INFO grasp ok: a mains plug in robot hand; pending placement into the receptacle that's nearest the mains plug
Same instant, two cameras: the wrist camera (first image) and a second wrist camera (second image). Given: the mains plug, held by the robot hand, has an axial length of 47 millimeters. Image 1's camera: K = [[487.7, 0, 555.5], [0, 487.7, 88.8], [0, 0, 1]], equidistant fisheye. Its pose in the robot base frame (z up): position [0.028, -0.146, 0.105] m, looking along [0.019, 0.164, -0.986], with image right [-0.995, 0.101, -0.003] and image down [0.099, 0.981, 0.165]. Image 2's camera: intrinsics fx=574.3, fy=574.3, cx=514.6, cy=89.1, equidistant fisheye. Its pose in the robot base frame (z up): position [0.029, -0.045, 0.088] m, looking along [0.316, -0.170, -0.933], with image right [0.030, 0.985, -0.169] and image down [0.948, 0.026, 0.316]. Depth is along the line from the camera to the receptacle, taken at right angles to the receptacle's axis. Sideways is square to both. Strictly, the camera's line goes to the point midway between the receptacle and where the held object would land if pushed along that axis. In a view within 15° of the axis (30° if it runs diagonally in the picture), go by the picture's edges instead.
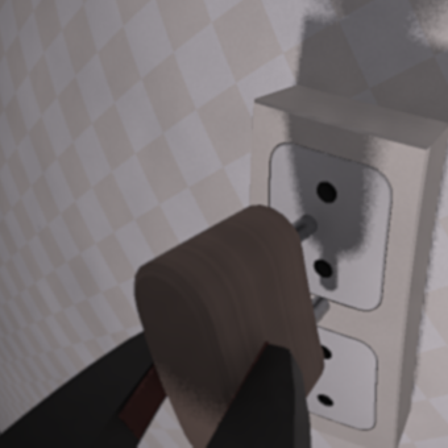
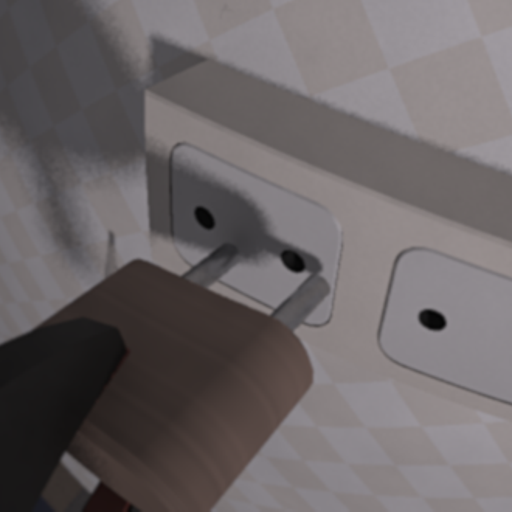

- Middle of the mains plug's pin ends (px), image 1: [315, 264]
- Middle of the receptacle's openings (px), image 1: [324, 232]
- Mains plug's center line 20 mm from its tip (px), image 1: [271, 306]
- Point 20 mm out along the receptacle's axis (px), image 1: [279, 278]
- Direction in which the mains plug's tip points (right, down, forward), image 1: [-0.03, -0.07, 1.00]
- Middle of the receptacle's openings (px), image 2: [246, 239]
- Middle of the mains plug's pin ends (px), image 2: [274, 267]
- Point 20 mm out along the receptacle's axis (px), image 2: [180, 306]
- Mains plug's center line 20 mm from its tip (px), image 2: [199, 333]
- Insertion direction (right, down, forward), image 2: [0.17, -0.32, 0.93]
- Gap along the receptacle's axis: 0.002 m
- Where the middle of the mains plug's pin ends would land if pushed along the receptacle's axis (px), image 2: [281, 259]
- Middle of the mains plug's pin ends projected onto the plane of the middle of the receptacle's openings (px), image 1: [320, 259]

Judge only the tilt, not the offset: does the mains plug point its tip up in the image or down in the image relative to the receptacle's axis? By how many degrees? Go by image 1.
Down, 3 degrees

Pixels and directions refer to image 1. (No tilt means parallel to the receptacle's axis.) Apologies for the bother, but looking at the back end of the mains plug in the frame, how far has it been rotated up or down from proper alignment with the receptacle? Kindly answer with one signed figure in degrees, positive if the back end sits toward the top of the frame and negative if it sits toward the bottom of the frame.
+3°

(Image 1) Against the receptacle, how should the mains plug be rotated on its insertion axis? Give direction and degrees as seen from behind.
Clockwise 13°

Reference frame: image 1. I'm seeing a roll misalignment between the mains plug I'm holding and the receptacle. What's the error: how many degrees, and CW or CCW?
13° CCW

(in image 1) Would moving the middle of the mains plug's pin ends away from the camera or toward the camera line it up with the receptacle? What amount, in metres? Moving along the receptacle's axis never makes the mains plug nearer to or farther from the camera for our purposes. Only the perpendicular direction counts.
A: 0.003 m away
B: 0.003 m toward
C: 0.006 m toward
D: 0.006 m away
C

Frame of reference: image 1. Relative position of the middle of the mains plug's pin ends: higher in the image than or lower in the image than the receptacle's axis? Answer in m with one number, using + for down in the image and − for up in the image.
0.003

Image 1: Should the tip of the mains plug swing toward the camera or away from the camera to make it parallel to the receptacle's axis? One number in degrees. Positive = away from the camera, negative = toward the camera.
-5

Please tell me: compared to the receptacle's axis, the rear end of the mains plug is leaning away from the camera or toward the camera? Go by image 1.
Toward
